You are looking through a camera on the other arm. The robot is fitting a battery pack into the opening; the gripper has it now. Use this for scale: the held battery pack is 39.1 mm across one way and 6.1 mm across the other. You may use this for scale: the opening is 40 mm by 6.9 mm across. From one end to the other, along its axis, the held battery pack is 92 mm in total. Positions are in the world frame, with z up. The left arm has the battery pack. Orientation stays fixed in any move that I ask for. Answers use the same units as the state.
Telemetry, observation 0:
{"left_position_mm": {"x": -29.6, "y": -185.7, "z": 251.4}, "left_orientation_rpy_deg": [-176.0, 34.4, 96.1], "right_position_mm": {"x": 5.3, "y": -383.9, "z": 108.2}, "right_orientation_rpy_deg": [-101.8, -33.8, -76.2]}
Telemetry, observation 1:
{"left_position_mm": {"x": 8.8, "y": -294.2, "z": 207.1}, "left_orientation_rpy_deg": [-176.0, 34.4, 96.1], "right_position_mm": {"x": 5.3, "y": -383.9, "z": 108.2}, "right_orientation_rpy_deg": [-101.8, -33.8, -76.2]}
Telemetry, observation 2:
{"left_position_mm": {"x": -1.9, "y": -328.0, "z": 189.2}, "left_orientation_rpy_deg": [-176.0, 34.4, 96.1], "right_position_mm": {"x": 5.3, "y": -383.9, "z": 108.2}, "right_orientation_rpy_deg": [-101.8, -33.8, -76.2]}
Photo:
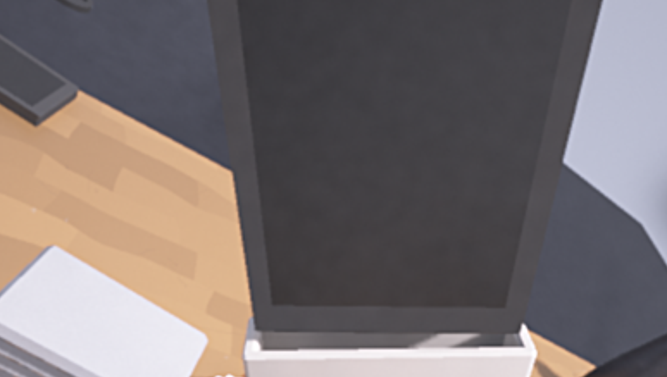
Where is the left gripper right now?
{"x": -1.9, "y": -328.0, "z": 189.2}
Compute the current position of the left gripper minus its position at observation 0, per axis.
{"x": 27.7, "y": -142.3, "z": -62.2}
